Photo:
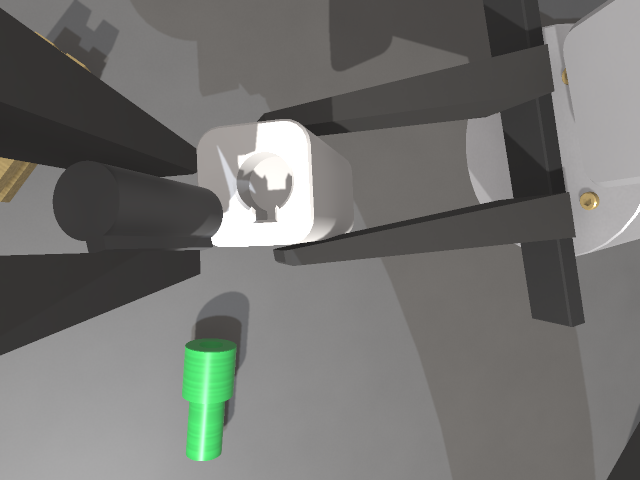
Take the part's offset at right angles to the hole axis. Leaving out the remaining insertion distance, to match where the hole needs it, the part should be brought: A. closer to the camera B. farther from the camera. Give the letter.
A

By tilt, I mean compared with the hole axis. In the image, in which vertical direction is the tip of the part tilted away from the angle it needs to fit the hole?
Down

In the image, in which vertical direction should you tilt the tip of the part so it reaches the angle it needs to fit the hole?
Up

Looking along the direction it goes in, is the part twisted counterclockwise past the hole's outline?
Yes.

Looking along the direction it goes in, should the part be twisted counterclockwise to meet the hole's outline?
No.

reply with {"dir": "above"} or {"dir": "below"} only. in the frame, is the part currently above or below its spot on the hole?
{"dir": "below"}
